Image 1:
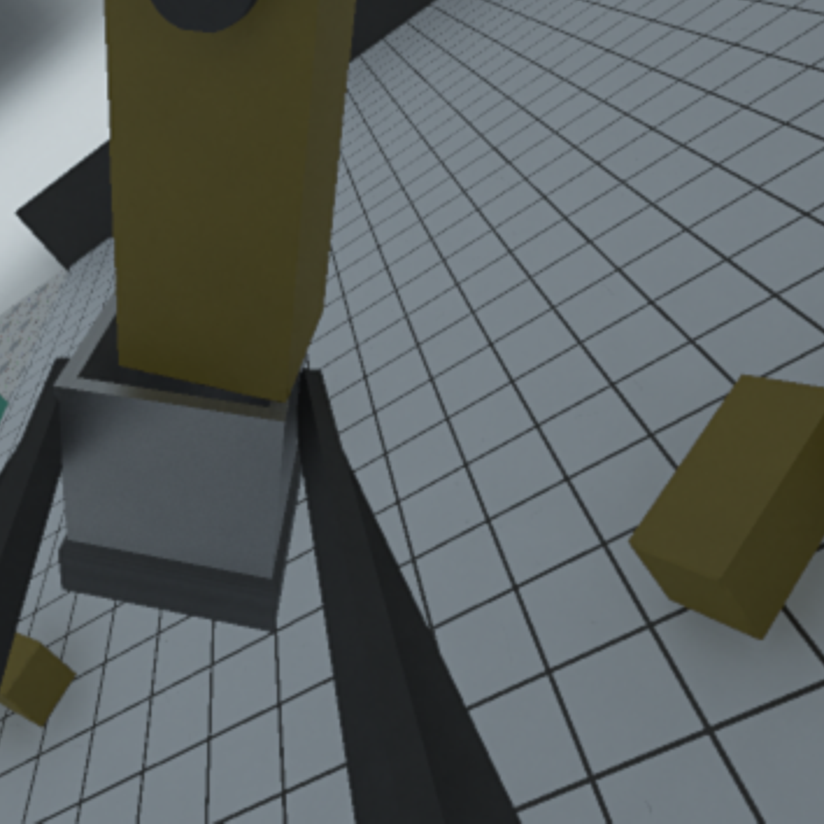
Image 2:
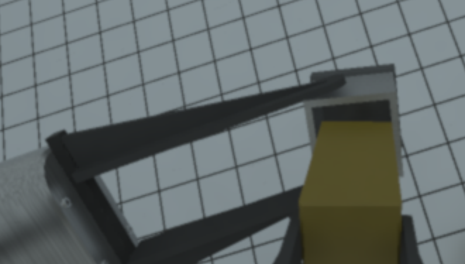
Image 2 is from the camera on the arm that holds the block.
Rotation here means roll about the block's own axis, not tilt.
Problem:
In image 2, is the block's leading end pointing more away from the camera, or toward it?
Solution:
Away
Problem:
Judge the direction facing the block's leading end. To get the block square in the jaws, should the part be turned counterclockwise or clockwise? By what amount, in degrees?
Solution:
Counterclockwise, 3°
